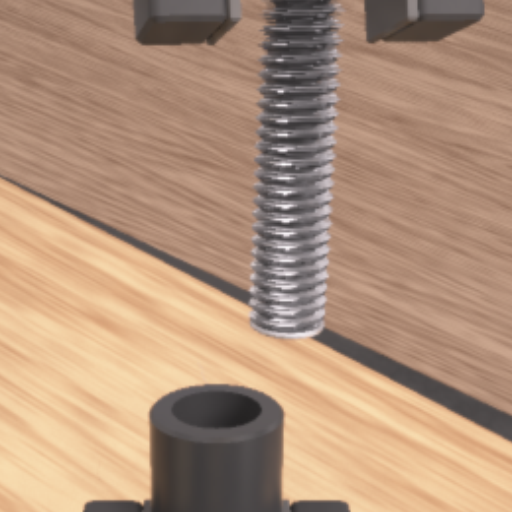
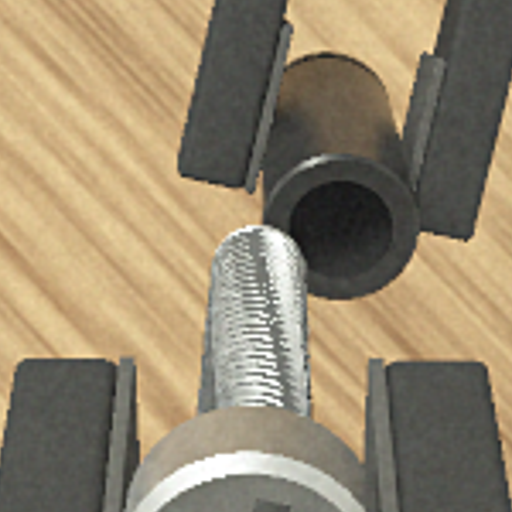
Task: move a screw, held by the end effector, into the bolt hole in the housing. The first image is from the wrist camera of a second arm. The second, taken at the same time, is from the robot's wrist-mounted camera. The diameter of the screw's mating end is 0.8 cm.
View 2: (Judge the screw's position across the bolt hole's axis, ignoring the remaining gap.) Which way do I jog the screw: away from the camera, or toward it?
away

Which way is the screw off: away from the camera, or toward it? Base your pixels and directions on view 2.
toward

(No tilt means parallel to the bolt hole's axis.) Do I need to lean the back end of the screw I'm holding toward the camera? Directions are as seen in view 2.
No.
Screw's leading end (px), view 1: [286, 326]
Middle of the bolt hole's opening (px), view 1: [216, 409]
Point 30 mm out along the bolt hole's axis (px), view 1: [216, 119]
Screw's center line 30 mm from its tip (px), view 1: [301, 24]
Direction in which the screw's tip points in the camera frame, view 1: [-0.02, 0.94, 0.34]
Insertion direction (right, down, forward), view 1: [0.00, 0.95, 0.30]
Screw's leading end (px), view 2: [258, 267]
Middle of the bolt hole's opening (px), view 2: [340, 229]
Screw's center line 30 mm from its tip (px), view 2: [253, 437]
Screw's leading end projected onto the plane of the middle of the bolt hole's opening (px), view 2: [258, 227]
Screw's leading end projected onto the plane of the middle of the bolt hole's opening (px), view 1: [284, 403]
